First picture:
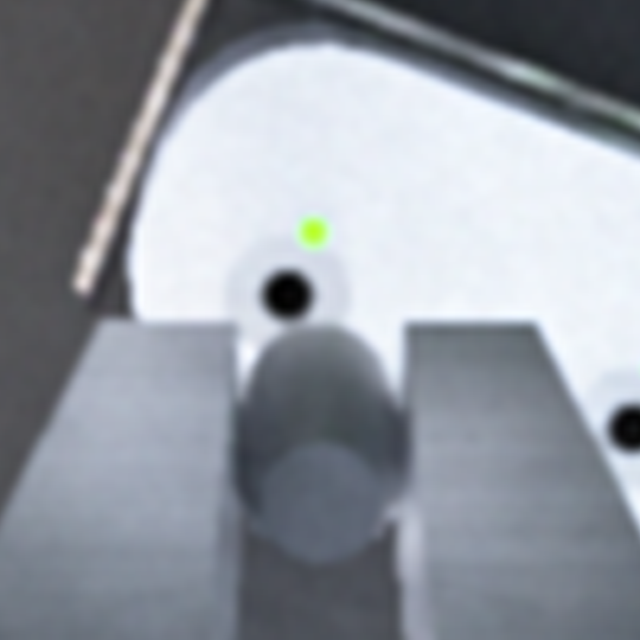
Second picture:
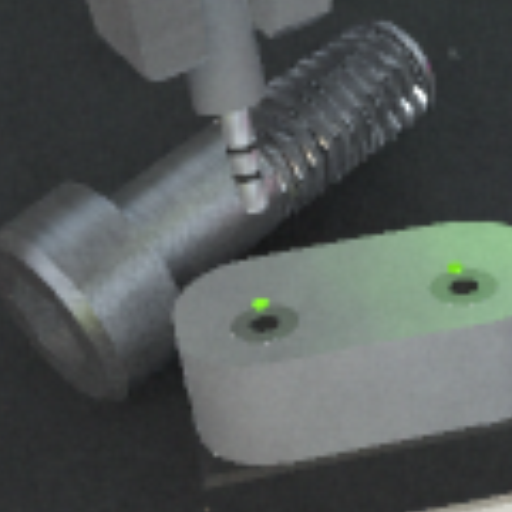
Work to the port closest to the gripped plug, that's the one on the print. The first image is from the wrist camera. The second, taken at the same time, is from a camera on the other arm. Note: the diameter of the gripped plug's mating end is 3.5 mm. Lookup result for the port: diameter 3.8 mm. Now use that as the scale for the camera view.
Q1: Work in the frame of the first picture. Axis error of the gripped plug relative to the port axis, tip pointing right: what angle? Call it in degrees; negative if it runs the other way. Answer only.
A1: 3

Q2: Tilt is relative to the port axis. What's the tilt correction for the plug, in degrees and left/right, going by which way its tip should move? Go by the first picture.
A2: 3° left

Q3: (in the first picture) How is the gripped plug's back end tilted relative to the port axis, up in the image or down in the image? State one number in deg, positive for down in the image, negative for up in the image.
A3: -3

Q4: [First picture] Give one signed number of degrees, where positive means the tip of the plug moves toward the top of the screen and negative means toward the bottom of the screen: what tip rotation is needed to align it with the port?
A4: 3

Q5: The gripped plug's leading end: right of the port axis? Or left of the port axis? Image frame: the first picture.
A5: right

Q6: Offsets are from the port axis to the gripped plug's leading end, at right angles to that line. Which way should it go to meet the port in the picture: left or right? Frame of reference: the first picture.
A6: Left
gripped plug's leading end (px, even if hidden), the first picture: (317, 354)
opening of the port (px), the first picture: (287, 295)
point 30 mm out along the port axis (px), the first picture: (307, 405)
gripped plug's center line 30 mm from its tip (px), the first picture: (320, 459)
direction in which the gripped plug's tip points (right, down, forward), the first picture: [0.00, -0.03, 1.00]
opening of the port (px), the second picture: (264, 323)
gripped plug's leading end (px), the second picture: (255, 207)
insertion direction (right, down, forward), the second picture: [0.08, 0.75, 0.65]
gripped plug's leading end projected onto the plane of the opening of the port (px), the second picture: (275, 321)
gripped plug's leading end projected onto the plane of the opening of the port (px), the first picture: (306, 300)

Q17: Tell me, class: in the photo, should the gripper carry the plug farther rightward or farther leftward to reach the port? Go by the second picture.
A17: It should carry it farther leftward.
